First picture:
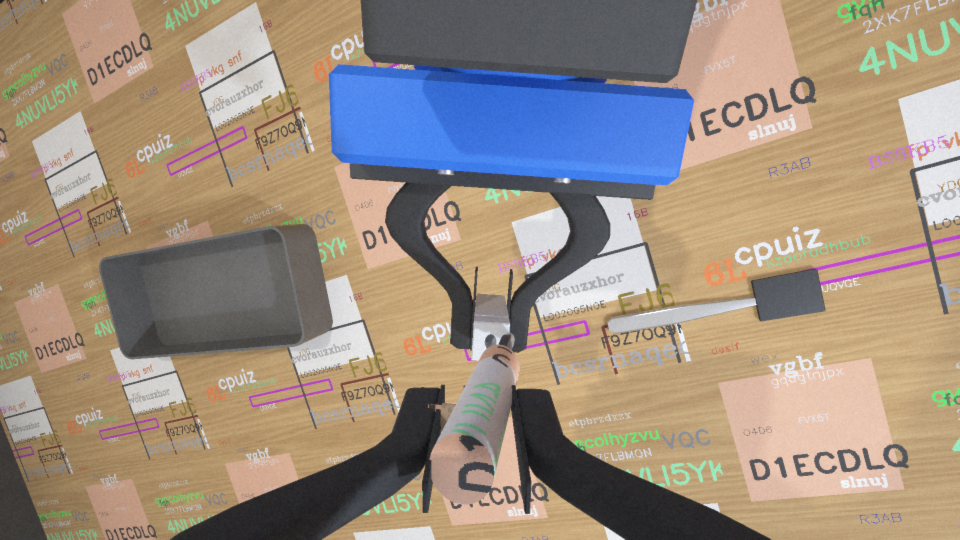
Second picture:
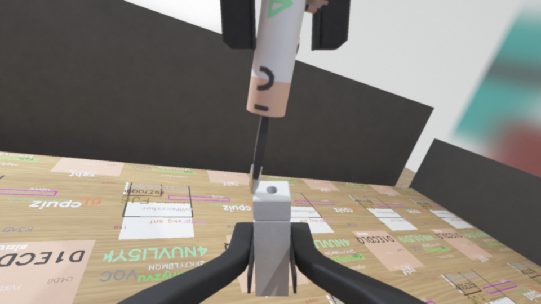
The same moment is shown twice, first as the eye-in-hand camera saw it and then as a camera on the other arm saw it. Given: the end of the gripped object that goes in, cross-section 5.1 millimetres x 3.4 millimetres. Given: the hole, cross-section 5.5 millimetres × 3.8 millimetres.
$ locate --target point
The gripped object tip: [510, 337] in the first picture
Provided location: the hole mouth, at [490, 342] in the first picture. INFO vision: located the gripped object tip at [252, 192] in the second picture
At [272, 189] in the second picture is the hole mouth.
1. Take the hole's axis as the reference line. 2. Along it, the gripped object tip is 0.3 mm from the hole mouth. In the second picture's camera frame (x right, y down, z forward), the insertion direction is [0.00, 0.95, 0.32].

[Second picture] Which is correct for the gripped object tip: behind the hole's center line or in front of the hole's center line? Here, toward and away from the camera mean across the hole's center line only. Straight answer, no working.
in front
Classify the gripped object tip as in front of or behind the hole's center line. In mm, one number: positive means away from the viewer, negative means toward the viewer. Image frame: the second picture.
-2
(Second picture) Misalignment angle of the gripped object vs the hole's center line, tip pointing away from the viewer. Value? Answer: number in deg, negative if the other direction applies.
1
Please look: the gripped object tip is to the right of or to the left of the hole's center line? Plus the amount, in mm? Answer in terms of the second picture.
6 mm left
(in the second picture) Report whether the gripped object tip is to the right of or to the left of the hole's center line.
left
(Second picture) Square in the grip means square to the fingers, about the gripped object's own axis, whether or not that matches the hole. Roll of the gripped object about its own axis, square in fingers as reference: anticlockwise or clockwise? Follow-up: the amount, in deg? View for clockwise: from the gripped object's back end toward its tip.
0°
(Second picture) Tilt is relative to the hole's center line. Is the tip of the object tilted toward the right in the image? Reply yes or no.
no
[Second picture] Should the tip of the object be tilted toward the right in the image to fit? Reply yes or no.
yes
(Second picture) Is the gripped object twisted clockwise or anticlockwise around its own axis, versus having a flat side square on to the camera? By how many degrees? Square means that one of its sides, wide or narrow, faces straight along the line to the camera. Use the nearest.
Unclear from this view: somewhere between 1° clockwise and 29° anticlockwise. I'd look again from closer, or from another side.
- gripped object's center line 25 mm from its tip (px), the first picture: [499, 365]
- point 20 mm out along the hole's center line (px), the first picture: [491, 366]
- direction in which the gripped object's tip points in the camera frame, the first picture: [0.18, -0.15, 0.97]
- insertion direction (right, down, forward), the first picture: [0.01, -0.17, 0.98]
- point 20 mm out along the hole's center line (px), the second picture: [272, 130]
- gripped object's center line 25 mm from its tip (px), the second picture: [265, 116]
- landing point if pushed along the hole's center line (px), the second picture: [252, 192]
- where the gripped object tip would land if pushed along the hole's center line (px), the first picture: [510, 337]
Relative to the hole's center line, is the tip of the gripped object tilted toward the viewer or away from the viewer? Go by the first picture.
away
